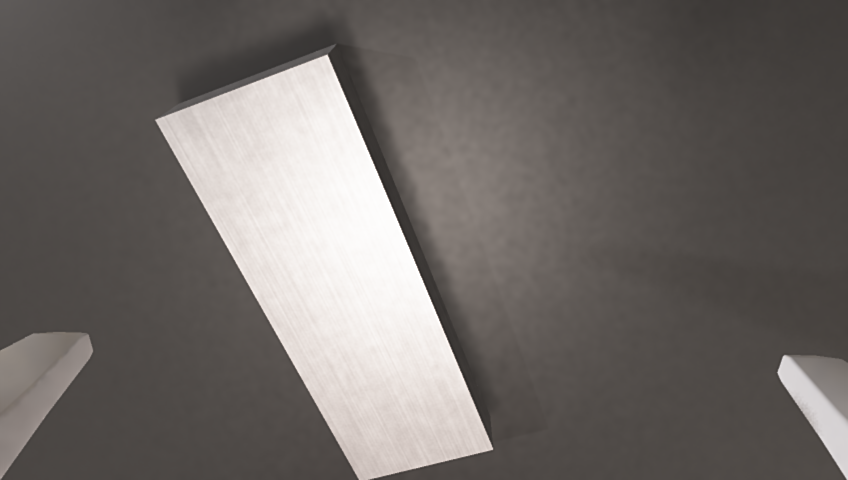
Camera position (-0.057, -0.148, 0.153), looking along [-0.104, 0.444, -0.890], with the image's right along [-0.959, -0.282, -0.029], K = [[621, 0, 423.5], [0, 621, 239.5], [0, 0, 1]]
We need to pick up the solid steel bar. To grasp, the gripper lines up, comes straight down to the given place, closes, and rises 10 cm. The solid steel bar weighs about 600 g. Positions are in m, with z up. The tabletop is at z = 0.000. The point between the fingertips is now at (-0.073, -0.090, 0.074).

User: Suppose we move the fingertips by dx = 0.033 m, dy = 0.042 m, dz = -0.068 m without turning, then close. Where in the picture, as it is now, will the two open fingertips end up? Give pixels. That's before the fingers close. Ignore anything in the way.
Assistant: (88, 284) and (475, 295)

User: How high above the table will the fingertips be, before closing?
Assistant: 0.006 m

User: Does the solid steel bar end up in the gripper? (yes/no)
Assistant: yes

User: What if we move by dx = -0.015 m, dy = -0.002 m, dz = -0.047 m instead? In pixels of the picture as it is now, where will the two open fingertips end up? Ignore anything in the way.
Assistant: (263, 228) and (745, 241)

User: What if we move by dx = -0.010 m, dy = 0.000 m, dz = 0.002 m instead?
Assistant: (148, 364) and (842, 387)

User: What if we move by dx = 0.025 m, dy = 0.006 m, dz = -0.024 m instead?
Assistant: (25, 260) and (587, 276)
